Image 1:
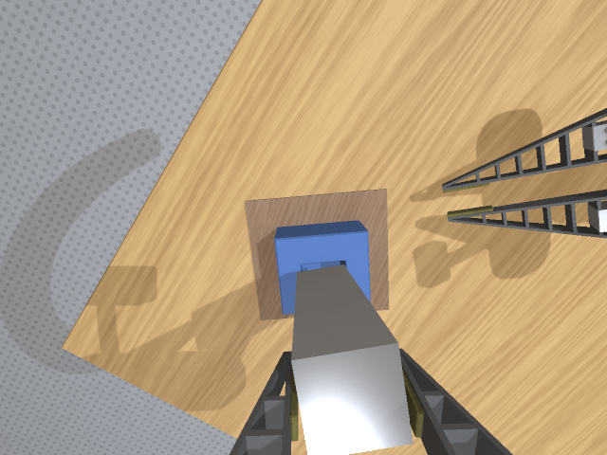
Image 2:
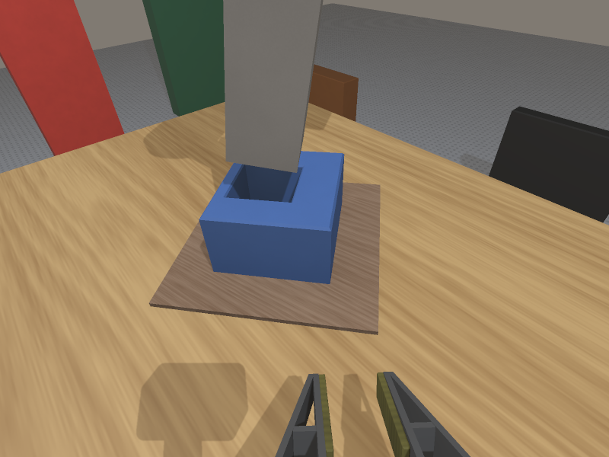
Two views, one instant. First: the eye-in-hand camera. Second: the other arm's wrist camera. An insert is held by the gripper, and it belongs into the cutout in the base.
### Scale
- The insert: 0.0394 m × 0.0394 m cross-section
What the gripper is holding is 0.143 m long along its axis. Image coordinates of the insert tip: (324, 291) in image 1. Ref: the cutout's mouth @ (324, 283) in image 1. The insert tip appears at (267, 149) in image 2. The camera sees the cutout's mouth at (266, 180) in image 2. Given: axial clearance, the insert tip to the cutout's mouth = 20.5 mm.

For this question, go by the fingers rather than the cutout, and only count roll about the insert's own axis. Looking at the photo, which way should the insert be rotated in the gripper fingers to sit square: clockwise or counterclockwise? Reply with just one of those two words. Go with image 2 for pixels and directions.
clockwise

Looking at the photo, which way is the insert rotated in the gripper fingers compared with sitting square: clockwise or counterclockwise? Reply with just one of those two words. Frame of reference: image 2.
counterclockwise

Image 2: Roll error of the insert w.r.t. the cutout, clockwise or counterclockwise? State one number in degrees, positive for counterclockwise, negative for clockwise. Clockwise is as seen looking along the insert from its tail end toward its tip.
5

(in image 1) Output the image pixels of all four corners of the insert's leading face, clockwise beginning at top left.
(296, 272), (343, 264), (351, 310), (304, 317)

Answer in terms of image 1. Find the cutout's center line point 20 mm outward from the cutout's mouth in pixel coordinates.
(326, 293)

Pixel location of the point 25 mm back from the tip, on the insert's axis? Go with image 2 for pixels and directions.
(270, 108)

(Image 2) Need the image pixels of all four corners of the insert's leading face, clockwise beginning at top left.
(241, 128), (303, 138), (296, 172), (225, 161)

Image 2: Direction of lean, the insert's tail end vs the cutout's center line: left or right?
right

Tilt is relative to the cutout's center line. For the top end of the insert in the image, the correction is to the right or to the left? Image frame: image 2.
left

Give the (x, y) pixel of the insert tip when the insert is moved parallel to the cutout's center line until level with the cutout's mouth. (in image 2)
(270, 178)

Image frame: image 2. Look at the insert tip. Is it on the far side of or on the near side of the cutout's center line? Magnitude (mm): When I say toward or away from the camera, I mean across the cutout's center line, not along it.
far side, 1.2 mm

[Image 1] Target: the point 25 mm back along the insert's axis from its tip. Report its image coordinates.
(326, 300)

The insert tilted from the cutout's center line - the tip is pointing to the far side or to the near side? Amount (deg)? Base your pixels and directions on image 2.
far side, 3°

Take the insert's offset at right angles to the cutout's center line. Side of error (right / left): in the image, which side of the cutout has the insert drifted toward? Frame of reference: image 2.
Right

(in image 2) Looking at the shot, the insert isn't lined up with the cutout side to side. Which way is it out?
Right

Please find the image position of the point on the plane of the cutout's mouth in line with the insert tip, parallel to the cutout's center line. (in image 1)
(322, 281)
